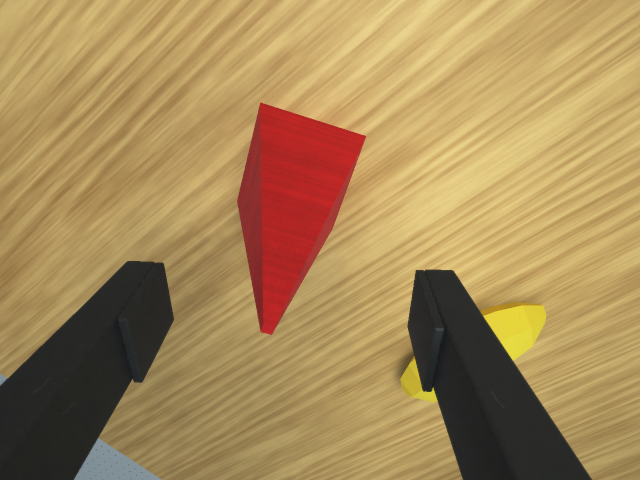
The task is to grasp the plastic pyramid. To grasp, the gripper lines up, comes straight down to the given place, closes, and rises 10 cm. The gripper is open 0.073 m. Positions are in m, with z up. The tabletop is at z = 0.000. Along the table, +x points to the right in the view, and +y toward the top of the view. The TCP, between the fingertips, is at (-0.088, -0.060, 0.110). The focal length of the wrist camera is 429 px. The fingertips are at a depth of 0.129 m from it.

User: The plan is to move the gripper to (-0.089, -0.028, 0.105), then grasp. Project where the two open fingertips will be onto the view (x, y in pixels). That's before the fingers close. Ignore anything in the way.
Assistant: (151, 185) and (415, 192)

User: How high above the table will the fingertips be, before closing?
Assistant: 0.105 m

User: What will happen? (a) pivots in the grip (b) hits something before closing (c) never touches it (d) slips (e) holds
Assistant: c

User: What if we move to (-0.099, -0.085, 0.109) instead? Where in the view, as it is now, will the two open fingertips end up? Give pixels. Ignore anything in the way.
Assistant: (149, 350) and (368, 357)

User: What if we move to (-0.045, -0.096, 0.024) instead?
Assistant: (317, 252) and (459, 256)

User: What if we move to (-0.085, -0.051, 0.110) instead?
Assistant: (174, 267) and (424, 274)

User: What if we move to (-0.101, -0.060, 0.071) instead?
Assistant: (170, 231) and (360, 236)

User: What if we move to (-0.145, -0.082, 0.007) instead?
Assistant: (134, 211) and (268, 215)

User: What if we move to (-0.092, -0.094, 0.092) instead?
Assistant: (189, 338) and (382, 344)

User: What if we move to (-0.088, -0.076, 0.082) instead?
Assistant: (200, 282) and (394, 288)

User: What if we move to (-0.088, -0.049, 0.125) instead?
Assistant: (143, 289) and (424, 297)
